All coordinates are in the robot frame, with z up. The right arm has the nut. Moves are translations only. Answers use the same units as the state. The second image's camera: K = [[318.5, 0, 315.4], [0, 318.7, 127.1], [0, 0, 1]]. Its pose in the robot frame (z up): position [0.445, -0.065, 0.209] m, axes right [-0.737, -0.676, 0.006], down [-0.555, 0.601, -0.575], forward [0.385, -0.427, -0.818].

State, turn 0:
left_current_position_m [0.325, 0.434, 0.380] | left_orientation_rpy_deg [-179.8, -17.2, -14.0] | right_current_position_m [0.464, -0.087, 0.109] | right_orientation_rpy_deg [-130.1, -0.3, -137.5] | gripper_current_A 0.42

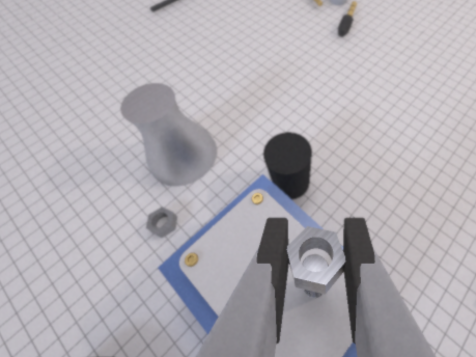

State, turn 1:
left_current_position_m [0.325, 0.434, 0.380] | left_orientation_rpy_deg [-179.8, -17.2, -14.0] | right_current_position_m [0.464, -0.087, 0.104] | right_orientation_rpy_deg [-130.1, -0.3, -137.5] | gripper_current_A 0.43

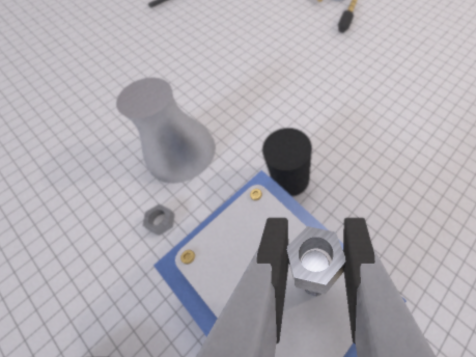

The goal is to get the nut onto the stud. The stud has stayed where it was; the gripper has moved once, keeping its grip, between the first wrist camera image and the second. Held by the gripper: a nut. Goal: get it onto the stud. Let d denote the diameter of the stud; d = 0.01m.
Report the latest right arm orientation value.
[-130.1, -0.3, -137.5]

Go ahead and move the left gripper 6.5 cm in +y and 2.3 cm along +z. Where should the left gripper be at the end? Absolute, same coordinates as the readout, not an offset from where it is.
[0.325, 0.499, 0.403]

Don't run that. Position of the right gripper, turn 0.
[0.464, -0.087, 0.109]
